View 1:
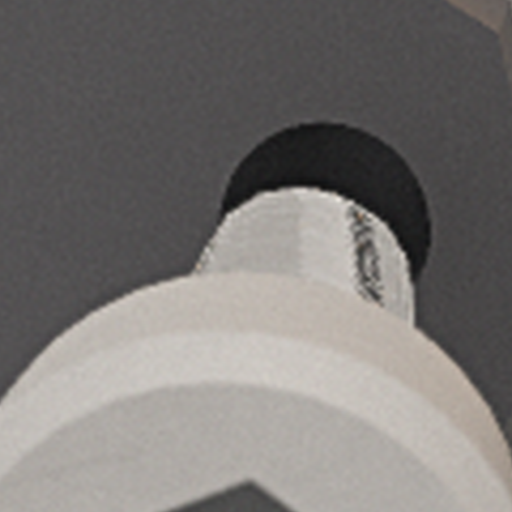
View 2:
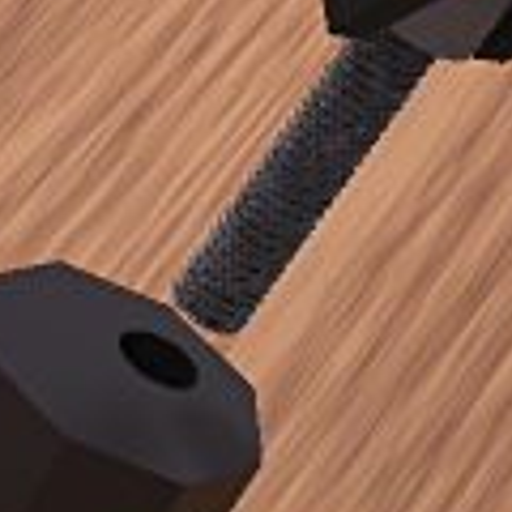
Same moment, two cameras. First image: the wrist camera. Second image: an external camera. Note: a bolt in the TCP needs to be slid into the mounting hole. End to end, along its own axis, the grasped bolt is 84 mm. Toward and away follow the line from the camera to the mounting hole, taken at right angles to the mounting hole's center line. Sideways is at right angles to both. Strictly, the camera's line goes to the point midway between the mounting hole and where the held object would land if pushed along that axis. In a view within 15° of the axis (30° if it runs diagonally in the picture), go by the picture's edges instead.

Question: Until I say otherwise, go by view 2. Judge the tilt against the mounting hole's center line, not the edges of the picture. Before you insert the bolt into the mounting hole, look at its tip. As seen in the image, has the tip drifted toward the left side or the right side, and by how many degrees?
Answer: The left side, 2.8 degrees
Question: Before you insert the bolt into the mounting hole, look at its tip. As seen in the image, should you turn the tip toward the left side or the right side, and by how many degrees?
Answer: The right side, 2.8 degrees
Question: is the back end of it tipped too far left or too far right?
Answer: right
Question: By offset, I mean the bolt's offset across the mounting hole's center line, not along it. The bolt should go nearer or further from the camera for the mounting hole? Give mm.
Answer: Further, 1.9 mm.
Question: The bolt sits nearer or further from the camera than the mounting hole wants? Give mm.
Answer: Nearer, 1.9 mm.
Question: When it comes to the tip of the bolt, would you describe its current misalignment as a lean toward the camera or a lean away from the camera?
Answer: Toward
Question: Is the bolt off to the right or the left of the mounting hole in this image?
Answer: The right
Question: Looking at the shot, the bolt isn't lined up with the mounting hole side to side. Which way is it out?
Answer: Right
